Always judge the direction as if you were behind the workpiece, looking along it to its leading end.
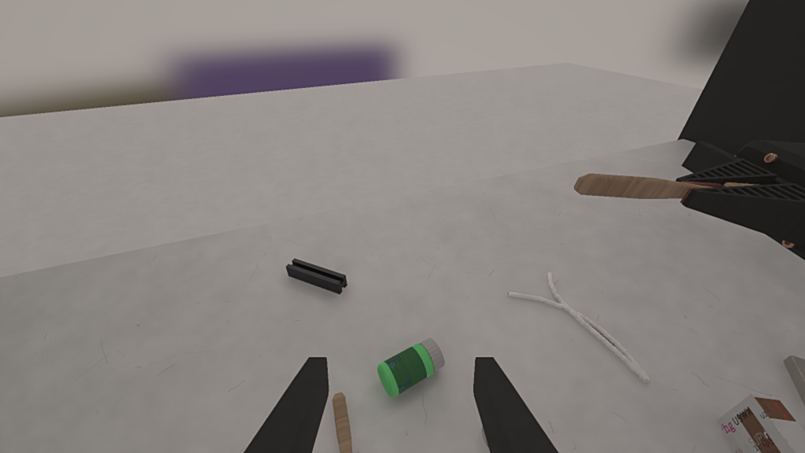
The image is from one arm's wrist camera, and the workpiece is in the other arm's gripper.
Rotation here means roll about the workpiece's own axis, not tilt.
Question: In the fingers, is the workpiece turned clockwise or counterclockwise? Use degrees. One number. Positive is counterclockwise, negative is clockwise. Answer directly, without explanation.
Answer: 7.9
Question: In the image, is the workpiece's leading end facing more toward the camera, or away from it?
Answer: toward
